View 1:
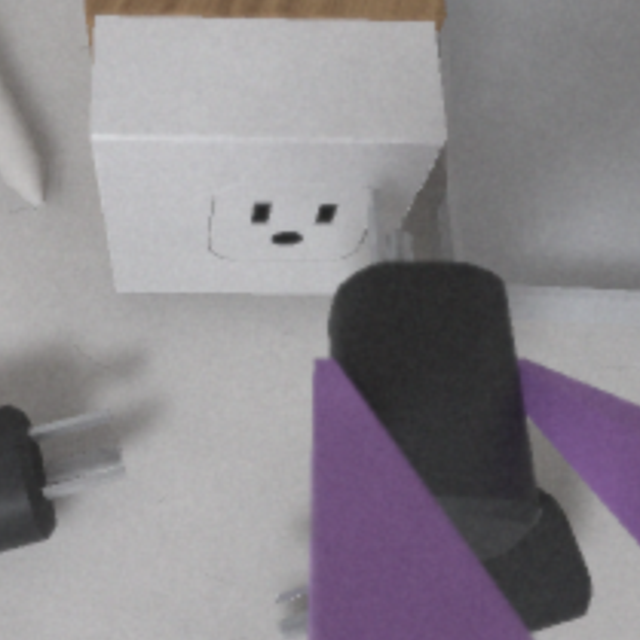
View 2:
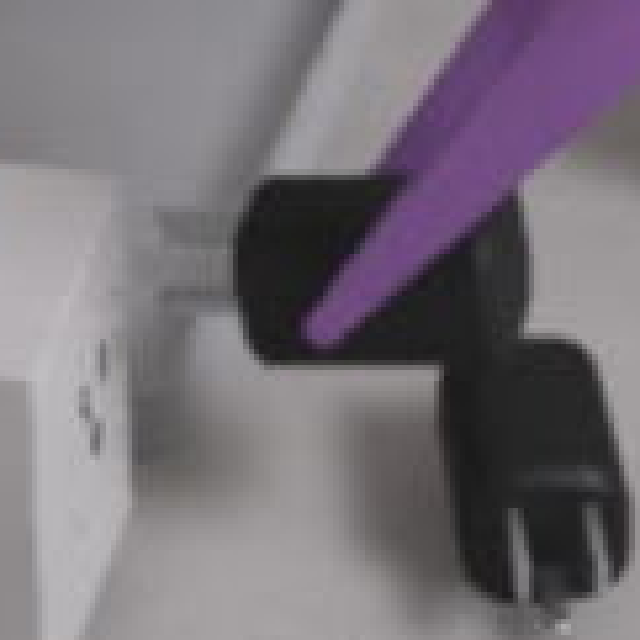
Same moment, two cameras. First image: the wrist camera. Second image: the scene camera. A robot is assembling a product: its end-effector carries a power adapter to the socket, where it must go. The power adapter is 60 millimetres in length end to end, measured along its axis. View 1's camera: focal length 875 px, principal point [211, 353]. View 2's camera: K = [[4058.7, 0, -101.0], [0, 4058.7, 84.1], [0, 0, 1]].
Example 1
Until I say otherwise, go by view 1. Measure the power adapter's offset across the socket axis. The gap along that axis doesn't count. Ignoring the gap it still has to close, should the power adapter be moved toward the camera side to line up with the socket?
No

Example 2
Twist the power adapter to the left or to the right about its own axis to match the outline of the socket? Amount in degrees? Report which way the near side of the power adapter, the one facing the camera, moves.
2 degrees right

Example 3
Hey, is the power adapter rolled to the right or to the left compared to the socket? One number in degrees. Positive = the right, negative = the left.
-2

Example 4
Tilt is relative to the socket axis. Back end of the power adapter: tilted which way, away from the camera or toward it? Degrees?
Toward the camera, 10°

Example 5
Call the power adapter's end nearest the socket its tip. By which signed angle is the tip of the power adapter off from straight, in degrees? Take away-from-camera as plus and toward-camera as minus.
+10°
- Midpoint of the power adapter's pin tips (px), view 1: [404, 217]
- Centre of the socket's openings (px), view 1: [290, 225]
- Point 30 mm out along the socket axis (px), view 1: [296, 368]
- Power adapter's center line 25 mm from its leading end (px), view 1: [416, 337]
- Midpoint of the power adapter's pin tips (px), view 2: [154, 271]
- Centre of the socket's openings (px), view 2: [95, 409]
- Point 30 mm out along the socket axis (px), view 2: [276, 431]
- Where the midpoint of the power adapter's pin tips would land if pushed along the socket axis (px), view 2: [119, 267]
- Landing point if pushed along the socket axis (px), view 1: [401, 187]

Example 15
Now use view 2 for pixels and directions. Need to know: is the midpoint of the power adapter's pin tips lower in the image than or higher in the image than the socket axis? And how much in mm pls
24 mm higher

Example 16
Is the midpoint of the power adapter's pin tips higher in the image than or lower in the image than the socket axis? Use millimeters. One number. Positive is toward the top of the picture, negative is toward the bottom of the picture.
24
